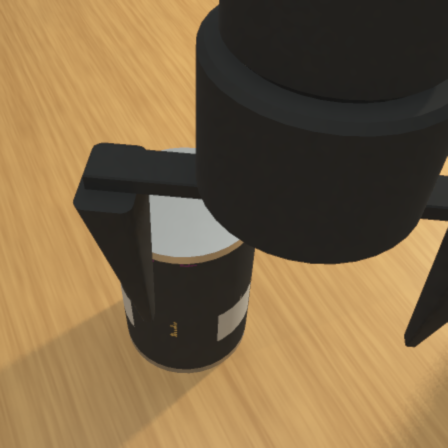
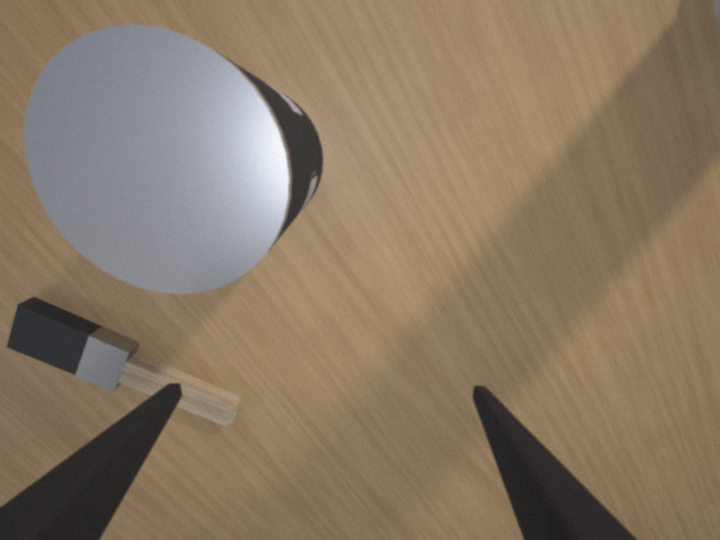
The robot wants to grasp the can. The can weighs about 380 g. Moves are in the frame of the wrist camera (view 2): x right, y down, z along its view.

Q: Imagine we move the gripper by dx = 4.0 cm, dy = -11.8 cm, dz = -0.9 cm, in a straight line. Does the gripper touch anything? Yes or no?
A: Yes

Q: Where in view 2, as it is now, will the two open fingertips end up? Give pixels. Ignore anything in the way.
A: (295, 26) and (607, 30)

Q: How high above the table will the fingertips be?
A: 8.2 cm

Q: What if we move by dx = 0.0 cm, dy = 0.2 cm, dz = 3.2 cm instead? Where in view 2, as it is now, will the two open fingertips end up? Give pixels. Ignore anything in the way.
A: (218, 368) and (449, 370)

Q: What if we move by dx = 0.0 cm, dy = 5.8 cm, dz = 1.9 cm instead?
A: (205, 519) and (457, 520)

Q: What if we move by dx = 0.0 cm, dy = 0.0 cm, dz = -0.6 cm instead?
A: (171, 395) and (478, 398)

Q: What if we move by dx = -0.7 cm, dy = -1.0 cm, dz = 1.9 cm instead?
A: (187, 348) and (440, 350)

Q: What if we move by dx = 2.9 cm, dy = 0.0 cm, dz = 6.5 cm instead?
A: (299, 348) and (490, 350)

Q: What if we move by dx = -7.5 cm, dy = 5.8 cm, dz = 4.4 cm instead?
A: (67, 482) and (283, 483)

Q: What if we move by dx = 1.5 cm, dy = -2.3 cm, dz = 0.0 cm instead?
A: (226, 322) and (517, 325)

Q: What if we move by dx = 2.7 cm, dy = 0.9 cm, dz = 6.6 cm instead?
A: (294, 365) and (484, 366)
